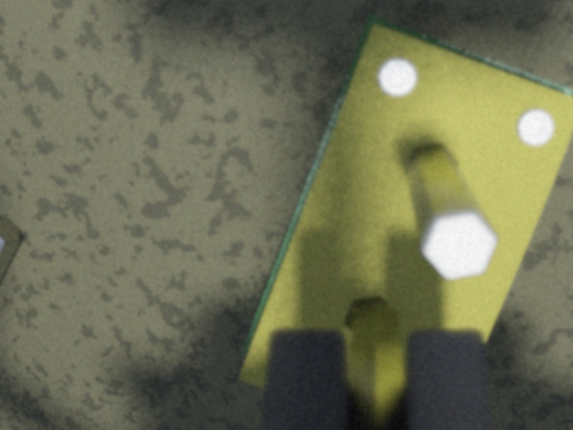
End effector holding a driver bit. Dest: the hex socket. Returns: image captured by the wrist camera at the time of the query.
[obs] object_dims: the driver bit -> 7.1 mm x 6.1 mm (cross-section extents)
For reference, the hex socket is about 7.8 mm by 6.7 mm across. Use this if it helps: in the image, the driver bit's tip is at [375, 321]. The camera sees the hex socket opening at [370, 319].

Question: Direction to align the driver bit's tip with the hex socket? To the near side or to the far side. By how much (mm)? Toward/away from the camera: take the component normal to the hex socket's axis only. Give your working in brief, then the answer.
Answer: Tip at [375, 321], hex socket at [370, 319]
Gap along the axis ≈ 0.2 mm
Pushed straight in, it lands at [375, 321]
Its miss has a component of 1.9 px to the far side
Scale that way ≈ 6.39 px/mm
Offset = 1.9 / 6.39 = 0.3 mm
Answer: Near side, 0.3 mm
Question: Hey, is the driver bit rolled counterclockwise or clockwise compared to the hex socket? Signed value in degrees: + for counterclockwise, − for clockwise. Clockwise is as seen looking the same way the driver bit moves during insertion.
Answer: 21
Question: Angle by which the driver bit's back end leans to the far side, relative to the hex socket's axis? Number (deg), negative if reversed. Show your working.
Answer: If it were straight, the driver bit would be seen about 22° from end-on
It's seen about 22° from end-on
Its back end leans 22 - 22 = 0°
Answer: 0
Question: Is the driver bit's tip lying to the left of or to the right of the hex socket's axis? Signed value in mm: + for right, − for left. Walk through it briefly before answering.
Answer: Tip at [375, 321], hex socket at [370, 319]
Gap along the axis ≈ 0.2 mm
Pushed straight in, it lands at [375, 321]
Its miss has a component of 5.0 px right
Scale that way ≈ 7.13 px/mm
Offset = 5.0 / 7.13 = 0.7 mm
Answer: 0.7
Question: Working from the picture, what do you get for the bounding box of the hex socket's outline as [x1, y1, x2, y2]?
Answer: [344, 296, 396, 341]
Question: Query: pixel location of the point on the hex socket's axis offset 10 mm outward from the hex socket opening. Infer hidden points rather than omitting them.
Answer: [370, 347]
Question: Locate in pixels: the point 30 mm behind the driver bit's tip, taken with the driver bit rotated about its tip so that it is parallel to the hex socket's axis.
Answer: [375, 424]
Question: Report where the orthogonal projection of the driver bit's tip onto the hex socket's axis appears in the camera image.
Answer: [370, 319]
